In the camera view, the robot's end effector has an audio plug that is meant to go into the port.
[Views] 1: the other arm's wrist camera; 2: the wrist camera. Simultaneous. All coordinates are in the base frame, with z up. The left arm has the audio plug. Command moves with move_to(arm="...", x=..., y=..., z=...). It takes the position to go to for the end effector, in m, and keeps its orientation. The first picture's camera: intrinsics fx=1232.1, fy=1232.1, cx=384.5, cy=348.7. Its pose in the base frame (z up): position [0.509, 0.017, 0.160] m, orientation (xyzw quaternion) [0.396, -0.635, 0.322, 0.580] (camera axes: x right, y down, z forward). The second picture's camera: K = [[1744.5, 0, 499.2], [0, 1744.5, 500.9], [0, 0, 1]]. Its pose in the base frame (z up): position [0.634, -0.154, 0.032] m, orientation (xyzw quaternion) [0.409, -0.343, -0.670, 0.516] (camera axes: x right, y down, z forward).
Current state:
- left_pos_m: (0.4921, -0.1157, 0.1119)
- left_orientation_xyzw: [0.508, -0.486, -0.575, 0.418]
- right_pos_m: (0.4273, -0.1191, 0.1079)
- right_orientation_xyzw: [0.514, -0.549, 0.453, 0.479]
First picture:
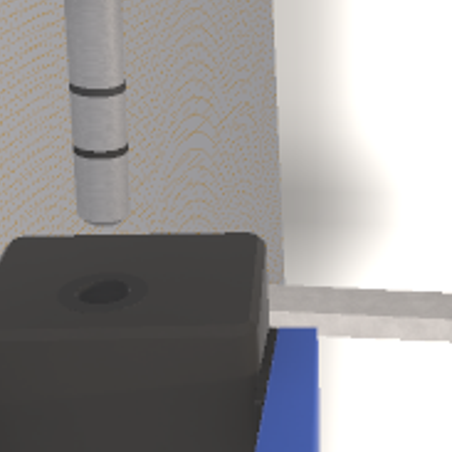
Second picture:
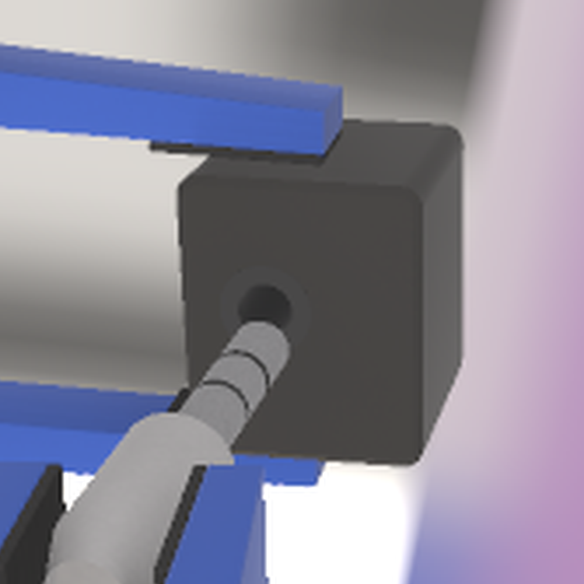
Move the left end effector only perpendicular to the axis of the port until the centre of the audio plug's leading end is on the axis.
move_to(arm="left", x=0.4921, y=-0.1134, z=0.1116)
